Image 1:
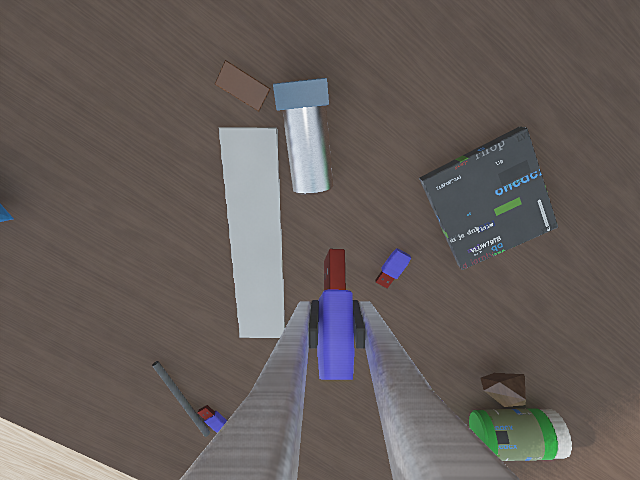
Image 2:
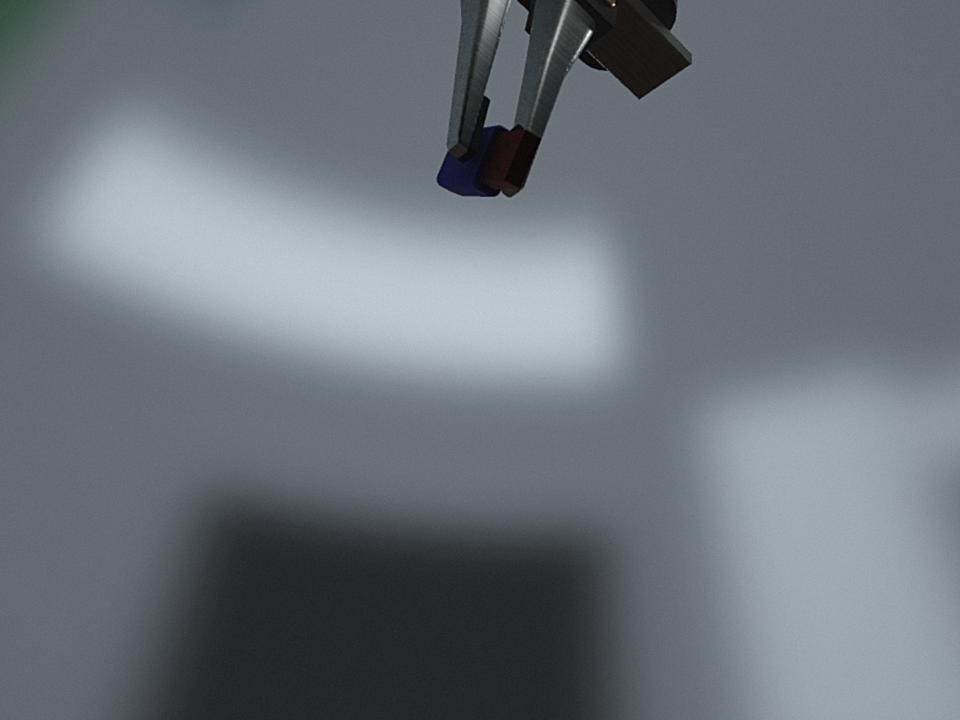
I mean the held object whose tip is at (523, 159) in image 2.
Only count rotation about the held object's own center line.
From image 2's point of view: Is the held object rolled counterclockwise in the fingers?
yes
